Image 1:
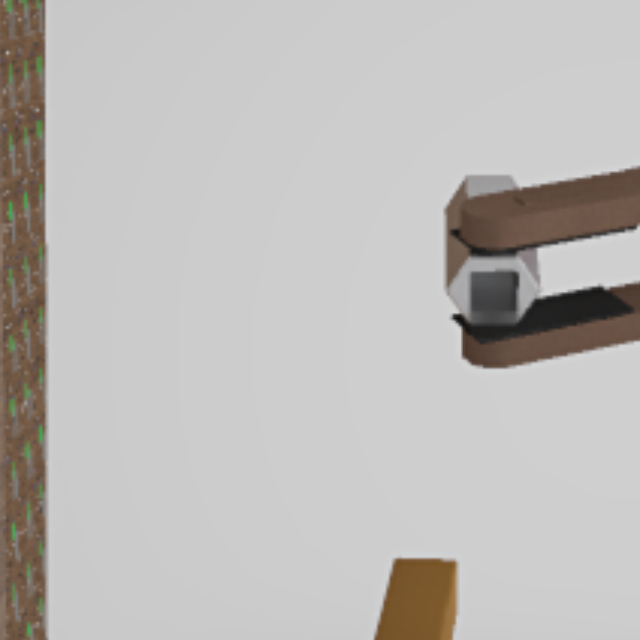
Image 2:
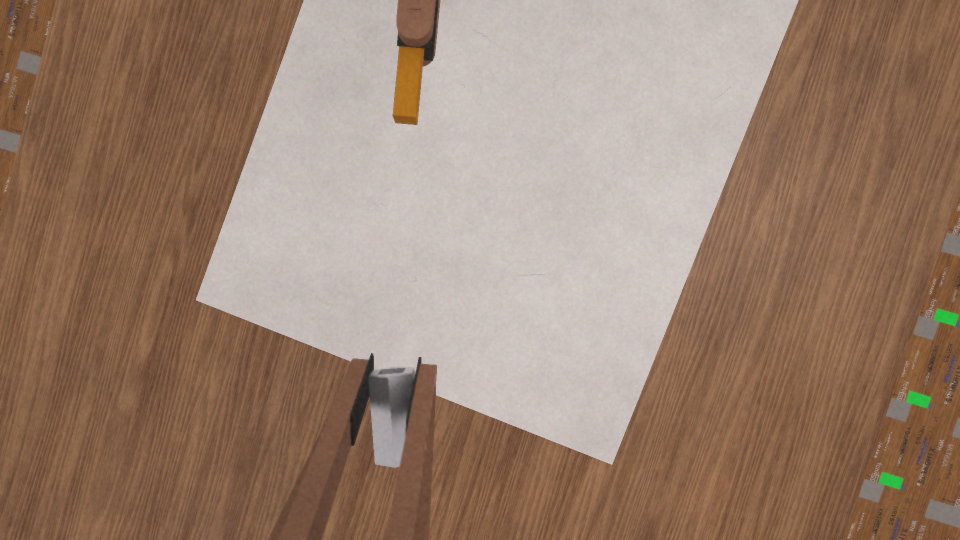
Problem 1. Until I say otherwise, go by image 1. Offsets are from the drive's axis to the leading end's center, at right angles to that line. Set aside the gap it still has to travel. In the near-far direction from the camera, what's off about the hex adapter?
It's too near the camera.
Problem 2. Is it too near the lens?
Yes
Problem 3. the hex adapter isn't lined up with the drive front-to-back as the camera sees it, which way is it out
forward, toward the camera
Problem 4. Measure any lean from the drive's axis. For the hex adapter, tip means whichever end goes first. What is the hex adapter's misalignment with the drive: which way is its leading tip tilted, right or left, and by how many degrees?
Right, 8 degrees
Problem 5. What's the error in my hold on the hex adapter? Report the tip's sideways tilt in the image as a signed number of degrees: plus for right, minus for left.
8°
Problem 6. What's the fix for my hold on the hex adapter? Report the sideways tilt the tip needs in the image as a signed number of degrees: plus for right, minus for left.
-8°
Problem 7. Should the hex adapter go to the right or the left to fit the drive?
It should go to the left.
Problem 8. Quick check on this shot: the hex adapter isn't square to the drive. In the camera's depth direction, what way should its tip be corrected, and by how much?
Toward the camera, 7°
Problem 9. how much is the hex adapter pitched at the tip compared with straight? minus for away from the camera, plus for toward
-7°
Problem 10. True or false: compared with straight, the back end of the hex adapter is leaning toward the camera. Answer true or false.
true
